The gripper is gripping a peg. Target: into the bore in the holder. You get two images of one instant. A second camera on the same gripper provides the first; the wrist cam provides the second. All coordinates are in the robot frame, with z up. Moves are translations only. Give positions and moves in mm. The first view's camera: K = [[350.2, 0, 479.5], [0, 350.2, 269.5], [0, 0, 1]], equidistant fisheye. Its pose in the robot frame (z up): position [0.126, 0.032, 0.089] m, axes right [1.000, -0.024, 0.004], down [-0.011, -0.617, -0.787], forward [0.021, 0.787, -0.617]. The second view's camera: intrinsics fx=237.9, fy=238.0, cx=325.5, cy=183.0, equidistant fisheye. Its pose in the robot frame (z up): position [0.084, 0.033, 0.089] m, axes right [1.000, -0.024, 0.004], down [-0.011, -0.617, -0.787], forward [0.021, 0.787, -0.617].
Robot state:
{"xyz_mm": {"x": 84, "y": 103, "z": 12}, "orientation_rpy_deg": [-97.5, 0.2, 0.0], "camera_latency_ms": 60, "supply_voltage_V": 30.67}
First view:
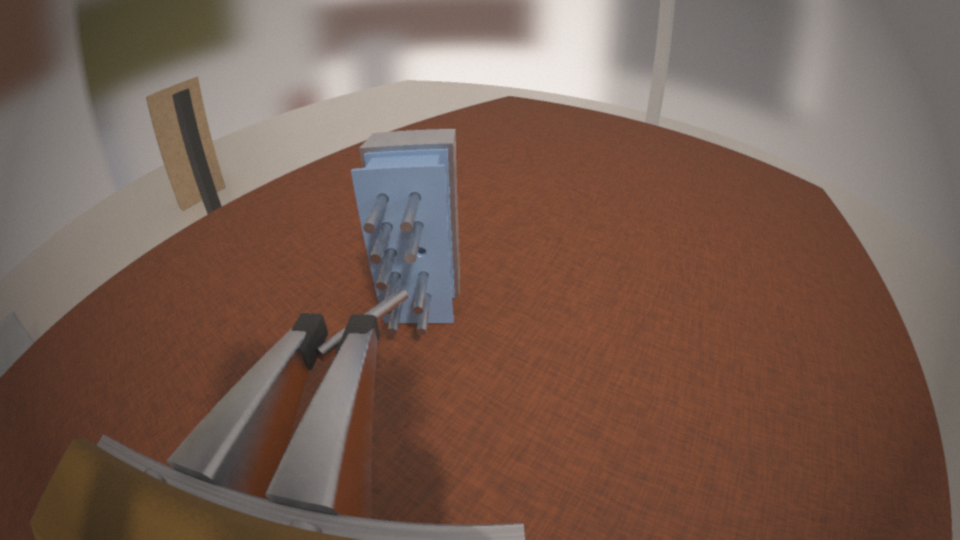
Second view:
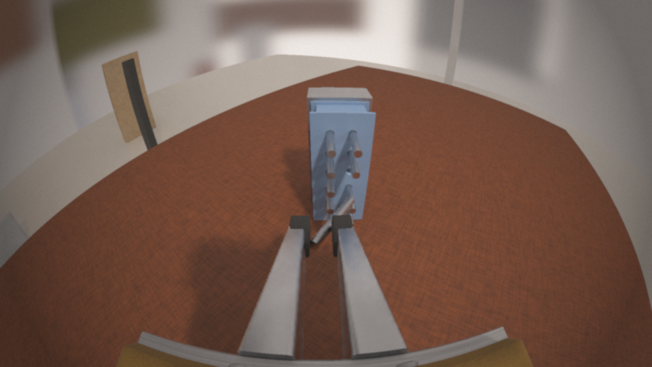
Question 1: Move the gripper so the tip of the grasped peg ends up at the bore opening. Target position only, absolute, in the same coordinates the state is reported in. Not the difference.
{"x": 87, "y": 133, "z": 10}
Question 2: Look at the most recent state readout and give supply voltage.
30.67 V
